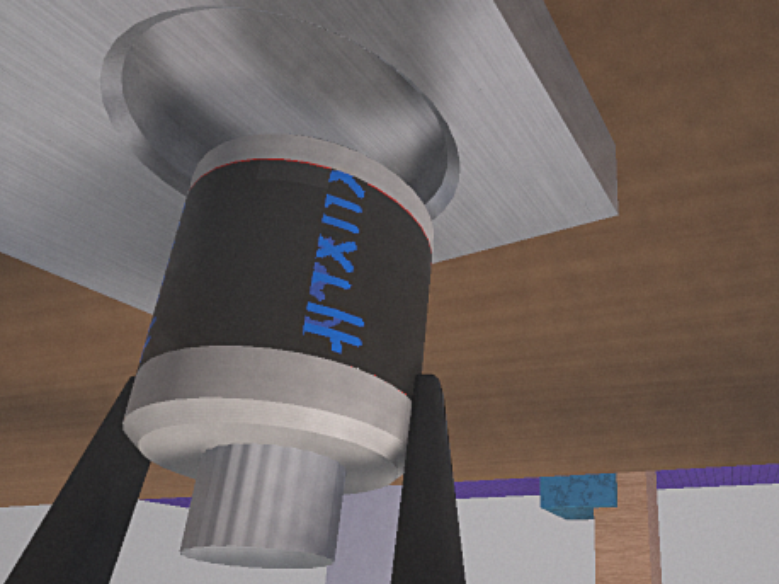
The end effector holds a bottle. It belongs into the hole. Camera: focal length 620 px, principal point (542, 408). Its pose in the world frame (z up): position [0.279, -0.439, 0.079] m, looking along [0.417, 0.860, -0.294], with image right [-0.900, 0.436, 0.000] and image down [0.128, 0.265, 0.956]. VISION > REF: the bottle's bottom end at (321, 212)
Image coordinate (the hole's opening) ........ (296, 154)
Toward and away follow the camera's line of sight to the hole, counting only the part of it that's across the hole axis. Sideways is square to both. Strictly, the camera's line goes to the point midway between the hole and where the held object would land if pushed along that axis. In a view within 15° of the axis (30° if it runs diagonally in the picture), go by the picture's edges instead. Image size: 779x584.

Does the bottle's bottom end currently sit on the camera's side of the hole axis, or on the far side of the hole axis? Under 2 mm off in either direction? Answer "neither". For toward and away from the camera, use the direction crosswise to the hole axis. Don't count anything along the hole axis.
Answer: far side
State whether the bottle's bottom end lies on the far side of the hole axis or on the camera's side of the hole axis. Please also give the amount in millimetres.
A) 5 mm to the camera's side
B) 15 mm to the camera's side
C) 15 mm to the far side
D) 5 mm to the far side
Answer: D
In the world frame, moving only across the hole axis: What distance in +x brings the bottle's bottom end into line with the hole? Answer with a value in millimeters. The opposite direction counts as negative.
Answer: -1
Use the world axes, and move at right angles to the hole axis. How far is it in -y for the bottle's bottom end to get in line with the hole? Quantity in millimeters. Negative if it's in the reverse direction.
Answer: 6
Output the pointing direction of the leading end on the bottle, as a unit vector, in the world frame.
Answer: [0.04, 0.09, -1.00]
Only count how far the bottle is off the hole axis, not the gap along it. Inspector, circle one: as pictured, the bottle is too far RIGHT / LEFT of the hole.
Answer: Right
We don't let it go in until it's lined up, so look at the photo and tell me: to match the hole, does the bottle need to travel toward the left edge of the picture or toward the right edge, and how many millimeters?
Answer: Toward the left edge, 5 mm
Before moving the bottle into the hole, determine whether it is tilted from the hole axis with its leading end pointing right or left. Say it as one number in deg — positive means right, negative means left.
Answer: 2
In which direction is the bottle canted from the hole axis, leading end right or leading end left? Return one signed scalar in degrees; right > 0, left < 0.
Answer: 2
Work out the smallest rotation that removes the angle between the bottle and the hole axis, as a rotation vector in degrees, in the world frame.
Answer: [-5, 2, 0]
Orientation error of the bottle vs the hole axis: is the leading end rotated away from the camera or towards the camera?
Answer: away
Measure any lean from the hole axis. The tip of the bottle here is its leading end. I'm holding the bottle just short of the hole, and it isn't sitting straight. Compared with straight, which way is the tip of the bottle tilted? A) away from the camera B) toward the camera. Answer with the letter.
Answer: A
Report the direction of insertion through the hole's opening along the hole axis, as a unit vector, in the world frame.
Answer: [0.00, 0.00, -1.00]
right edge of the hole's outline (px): (441, 192)
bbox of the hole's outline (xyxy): [119, 22, 446, 237]
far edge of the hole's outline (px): (289, 231)
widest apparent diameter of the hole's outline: 341 px
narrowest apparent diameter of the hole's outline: 192 px
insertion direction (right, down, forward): [0.00, -0.96, 0.29]
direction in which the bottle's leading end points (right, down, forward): [0.00, -0.92, 0.38]
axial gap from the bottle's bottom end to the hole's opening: 6 mm
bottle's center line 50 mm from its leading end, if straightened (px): (281, 537)
